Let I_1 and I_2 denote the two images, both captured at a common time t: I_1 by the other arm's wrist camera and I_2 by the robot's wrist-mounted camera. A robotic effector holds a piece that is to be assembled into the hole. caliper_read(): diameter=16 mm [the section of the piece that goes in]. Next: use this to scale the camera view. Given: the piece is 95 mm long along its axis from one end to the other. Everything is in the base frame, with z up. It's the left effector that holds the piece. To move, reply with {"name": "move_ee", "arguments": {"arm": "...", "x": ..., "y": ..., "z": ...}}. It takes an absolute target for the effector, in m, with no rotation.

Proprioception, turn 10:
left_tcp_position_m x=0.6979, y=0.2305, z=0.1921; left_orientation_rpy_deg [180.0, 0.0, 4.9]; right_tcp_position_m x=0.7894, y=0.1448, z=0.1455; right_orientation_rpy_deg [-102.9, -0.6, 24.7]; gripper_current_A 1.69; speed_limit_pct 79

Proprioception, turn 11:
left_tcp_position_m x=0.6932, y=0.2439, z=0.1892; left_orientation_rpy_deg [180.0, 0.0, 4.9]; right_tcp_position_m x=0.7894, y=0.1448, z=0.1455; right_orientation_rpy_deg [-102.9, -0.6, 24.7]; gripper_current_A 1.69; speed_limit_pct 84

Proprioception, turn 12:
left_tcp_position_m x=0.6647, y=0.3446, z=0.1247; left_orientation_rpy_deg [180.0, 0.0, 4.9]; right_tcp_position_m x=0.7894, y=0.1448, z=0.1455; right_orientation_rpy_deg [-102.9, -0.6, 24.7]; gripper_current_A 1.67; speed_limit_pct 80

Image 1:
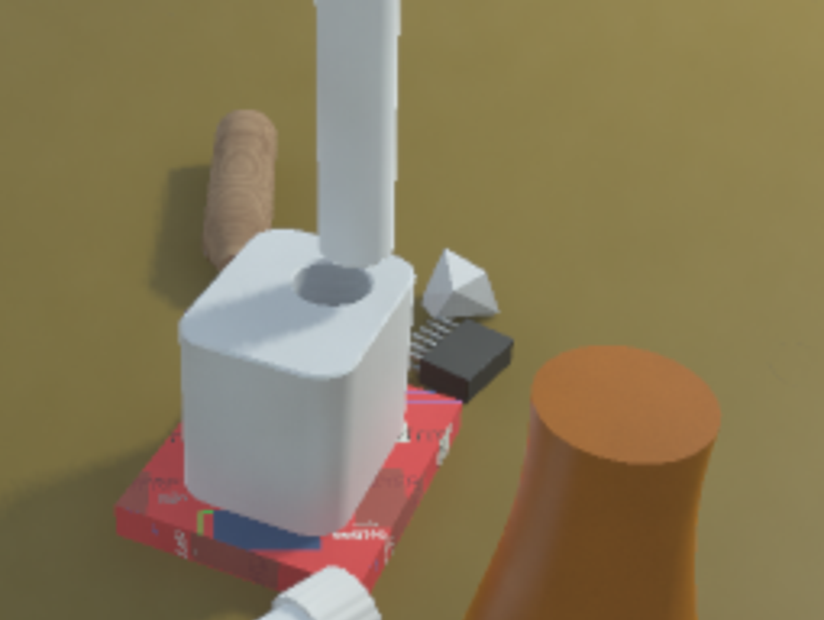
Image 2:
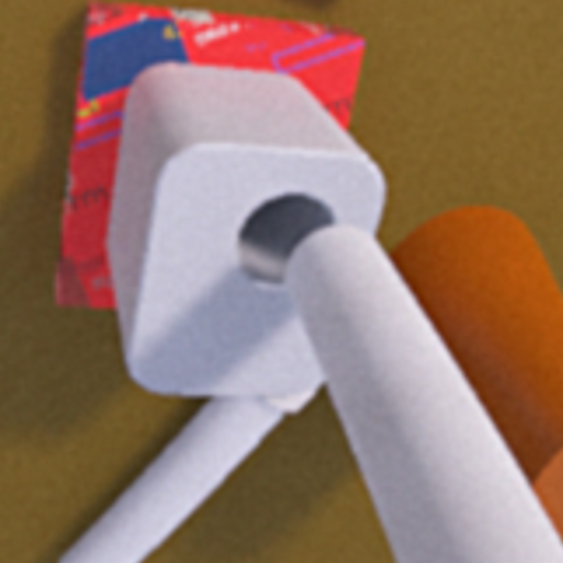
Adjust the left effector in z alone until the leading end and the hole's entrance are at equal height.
{"name": "move_ee", "arguments": {"arm": "left", "x": 0.6647, "y": 0.3446, "z": 0.1155}}
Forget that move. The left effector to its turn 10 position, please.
{"name": "move_ee", "arguments": {"arm": "left", "x": 0.6979, "y": 0.2305, "z": 0.1921}}
